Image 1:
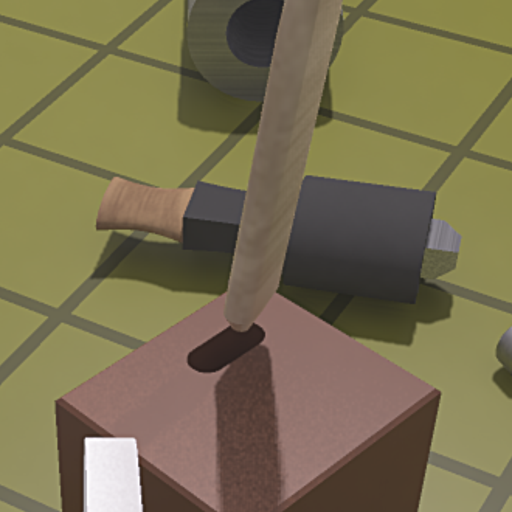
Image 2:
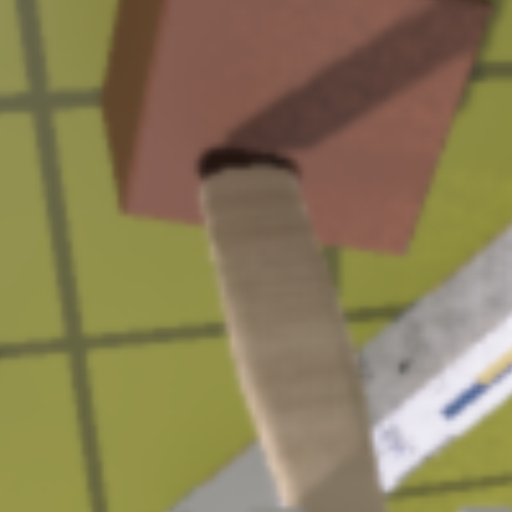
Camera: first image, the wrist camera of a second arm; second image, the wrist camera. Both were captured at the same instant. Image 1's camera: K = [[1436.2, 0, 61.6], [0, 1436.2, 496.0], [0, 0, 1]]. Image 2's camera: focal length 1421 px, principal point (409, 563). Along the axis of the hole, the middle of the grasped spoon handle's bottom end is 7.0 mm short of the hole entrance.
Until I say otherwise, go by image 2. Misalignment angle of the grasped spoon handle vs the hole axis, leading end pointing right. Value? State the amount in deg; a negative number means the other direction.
1

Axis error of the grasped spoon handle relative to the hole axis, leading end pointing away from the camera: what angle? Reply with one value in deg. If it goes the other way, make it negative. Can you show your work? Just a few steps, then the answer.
Leading end at (245, 178)
50 mm back along its center line: (292, 344)
If it were straight, that would be at (307, 377)
The difference has a component of 34.6 px closer to the camera
At about 6.24 px/mm, that's 34.6 / 6.24 = 5.5 mm
Its tail end leans asin(5.5 / 50) = 6° that way, so its leading end points farther from the camera
=> 6

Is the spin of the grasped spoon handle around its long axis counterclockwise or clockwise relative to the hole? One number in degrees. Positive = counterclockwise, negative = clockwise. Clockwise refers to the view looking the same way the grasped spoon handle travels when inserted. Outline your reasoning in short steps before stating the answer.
Across its leading end, its midline runs from (216, 181) to (274, 175)
Matched to the hole, that would run from (217, 172) to (274, 183)
So it's rolled about 18° counterclockwise
=> 18

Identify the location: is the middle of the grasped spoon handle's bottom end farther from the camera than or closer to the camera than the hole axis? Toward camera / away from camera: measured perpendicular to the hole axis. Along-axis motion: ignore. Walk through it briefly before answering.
Image 2: leading end at (245, 178), hole at (249, 171)
Image 1: leading end at (247, 316), hole at (226, 346)
Let g be the gap along the axis, d the offset away from image 2's camera, and s the offset to the right in image 2
s ≈ -0.9 mm
In image 2 it looks 0.8 mm out along the axis: 0.51 g + 0.86 d = 0.8
In image 1 it looks 5.4 mm out along the axis: 0.76 g + 0.15 d - 0.63 s = 5.4
Solving: g = 7.0 mm, d = -3.2 mm
=> Closer

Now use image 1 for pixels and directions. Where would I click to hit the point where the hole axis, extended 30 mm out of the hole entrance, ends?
(233, 205)

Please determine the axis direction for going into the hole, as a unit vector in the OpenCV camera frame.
[0.04, 0.69, 0.73]

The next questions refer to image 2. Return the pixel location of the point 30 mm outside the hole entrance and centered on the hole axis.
(283, 278)

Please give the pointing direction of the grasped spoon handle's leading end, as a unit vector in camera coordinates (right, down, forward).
[-0.20, -0.62, 0.76]

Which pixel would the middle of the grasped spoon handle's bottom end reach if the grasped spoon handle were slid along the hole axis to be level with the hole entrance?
(238, 155)

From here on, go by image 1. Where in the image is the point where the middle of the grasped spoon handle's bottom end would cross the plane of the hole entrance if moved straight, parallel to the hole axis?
(245, 347)
